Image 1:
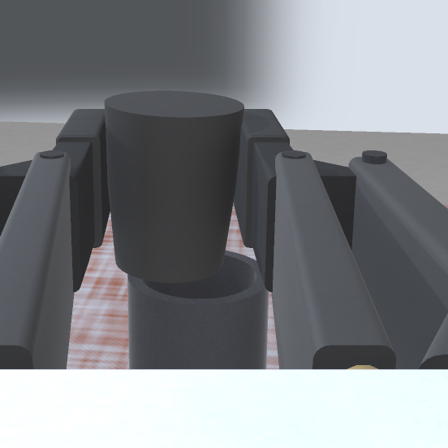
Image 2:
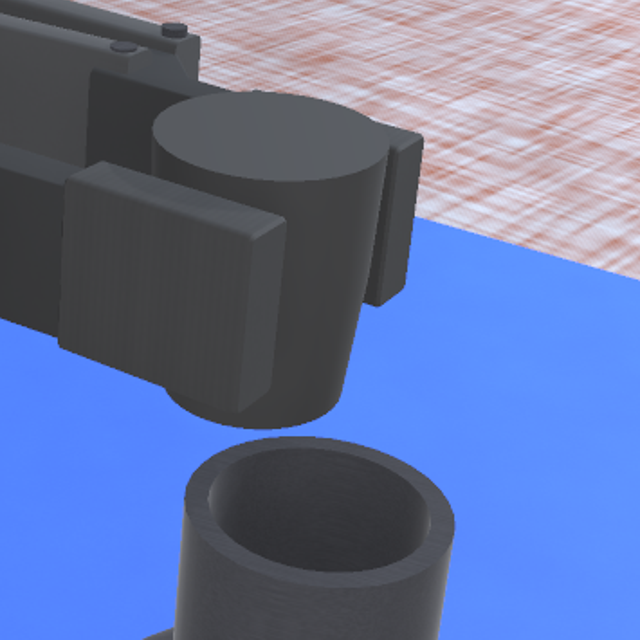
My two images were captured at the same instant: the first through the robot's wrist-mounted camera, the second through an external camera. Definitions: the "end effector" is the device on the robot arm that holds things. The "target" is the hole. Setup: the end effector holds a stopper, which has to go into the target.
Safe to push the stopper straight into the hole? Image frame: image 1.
Not yet. Shift the stopper 7.6 mm right and 17.2 mm farther from the camera. Then slide it straight in.
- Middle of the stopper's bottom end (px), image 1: [169, 260]
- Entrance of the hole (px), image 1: [198, 273]
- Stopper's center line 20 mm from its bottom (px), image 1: [171, 183]
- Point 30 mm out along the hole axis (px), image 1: [199, 168]
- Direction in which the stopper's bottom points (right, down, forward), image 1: [-0.03, 0.97, 0.25]
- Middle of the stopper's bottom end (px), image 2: [251, 381]
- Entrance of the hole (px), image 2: [319, 506]
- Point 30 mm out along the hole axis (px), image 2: [341, 319]
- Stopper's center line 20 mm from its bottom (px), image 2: [261, 261]
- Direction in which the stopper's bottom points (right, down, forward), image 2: [-0.05, 0.91, 0.42]
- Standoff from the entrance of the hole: 10.9 mm
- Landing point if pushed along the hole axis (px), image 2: [245, 444]
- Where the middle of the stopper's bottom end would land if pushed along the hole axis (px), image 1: [169, 300]
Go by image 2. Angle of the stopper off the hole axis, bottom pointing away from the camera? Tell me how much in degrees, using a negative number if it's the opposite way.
2
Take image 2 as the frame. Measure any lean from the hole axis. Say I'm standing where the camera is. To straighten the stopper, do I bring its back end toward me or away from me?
Away
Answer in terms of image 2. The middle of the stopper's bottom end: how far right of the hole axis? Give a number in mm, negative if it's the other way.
-11.7
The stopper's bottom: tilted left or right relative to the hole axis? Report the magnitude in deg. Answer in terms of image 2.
1° right
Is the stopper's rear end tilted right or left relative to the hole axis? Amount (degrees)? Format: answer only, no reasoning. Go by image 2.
1° left
